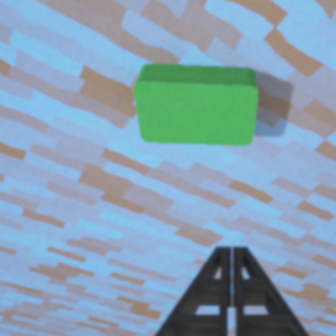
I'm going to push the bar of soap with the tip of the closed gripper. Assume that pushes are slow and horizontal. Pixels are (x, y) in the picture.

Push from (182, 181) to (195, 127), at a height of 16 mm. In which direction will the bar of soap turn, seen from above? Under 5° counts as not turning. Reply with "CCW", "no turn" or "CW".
no turn
